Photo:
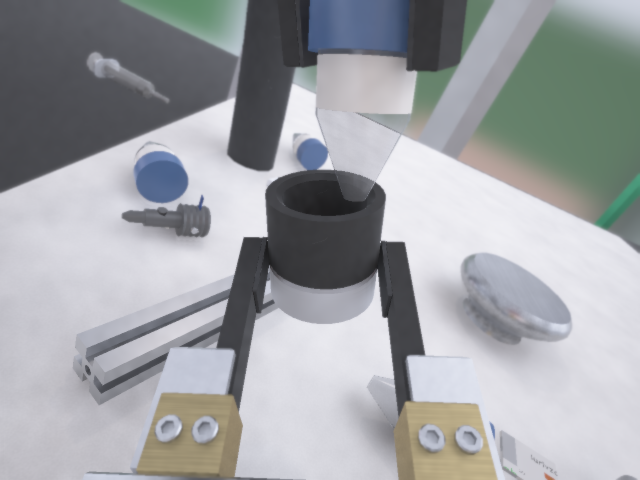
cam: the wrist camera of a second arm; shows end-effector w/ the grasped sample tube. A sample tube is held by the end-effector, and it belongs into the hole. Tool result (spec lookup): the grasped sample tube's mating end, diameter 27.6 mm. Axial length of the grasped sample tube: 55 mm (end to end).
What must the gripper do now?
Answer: Swing the sample tube's tail end 10 degrees nearer to the camera, pivoting on its tip. Shift the sample tube 9.5 mm to the left and 5.9 mm further from the camera. Then slide it straight in.
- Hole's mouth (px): x=325, y=192
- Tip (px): x=354, y=198
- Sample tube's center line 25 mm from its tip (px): x=362, y=116
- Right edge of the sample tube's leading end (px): x=365, y=199
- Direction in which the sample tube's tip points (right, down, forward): [-0.05, 0.92, 0.39]
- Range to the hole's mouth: 12.8 cm
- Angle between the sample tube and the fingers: 10 degrees
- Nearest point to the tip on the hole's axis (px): x=325, y=189
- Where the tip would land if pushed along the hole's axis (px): x=354, y=201
